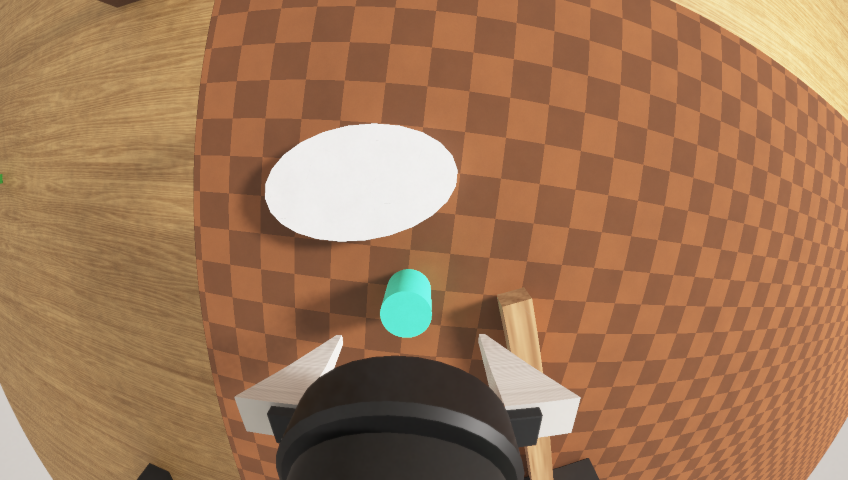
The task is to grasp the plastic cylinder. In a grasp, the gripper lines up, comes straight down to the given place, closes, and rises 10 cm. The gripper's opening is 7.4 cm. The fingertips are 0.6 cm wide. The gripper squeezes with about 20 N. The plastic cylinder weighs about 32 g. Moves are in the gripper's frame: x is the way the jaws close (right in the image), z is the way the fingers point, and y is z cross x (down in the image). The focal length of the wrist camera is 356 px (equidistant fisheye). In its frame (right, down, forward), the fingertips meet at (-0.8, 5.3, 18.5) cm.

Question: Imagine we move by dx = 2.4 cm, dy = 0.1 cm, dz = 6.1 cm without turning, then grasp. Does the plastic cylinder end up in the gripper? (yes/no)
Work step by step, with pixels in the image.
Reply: Open fingertips: (394, 297) and (500, 295)
Their height above the table: 1.6 cm
Way in: a finger hits the plastic cylinder at (391, 318).
Answer: no
